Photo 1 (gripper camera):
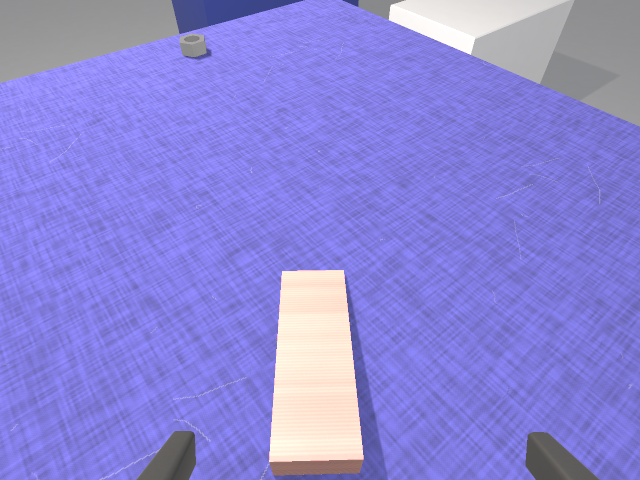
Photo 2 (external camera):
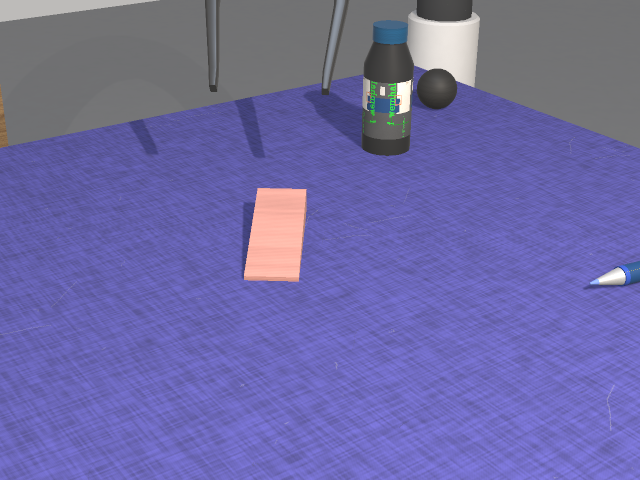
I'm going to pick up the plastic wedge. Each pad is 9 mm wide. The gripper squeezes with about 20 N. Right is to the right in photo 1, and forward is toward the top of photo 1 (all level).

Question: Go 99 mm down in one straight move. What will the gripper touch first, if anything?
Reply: The table
